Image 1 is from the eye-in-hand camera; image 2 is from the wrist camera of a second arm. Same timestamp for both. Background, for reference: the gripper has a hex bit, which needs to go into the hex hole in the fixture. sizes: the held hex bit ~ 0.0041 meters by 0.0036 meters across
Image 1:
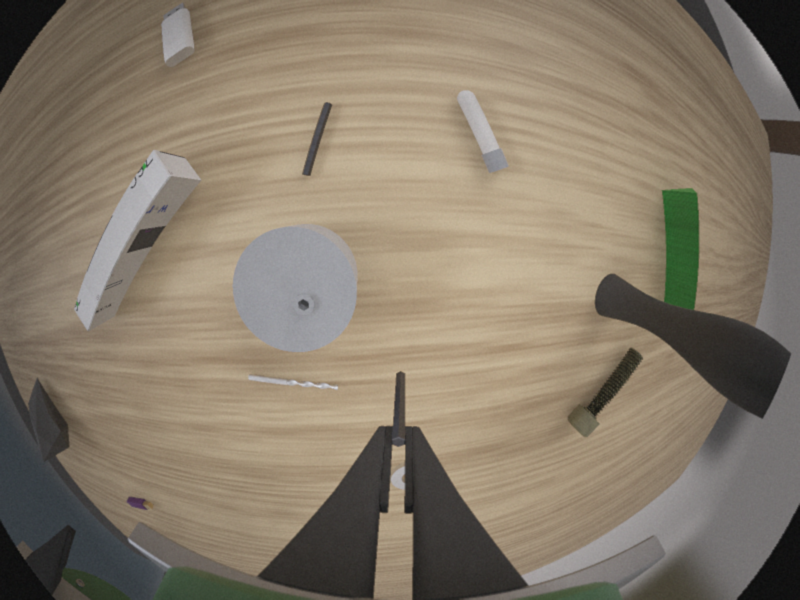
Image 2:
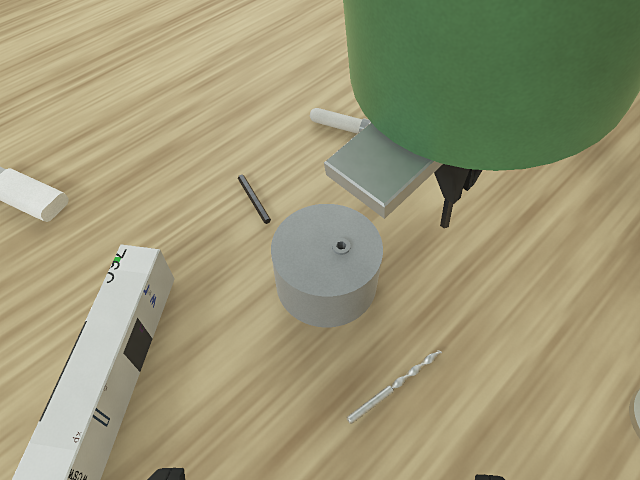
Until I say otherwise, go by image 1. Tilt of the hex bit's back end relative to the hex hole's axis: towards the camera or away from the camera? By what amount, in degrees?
0°

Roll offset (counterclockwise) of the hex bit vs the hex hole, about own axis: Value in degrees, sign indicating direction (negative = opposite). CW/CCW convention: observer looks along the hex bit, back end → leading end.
2

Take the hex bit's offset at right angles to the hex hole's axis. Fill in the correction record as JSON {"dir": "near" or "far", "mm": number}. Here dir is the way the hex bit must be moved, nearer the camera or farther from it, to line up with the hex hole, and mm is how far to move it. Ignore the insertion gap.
{"dir": "near", "mm": 22.5}

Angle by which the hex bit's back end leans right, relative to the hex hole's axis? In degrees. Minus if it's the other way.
-9
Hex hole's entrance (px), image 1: x=303, y=304
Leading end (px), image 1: x=400, y=375
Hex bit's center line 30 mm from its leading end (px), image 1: x=398, y=429
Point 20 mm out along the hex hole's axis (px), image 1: x=291, y=326
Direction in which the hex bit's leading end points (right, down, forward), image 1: [0.03, -0.30, 0.95]
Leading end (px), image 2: x=444, y=224
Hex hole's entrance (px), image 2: x=341, y=245
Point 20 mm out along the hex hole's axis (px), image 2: x=342, y=216
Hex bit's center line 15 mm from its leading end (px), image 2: x=448, y=204
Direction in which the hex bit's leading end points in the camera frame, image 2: [0.12, 0.47, 0.87]
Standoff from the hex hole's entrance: 8.1 mm
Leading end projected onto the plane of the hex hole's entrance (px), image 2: x=440, y=236
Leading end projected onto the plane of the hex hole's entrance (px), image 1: x=398, y=364
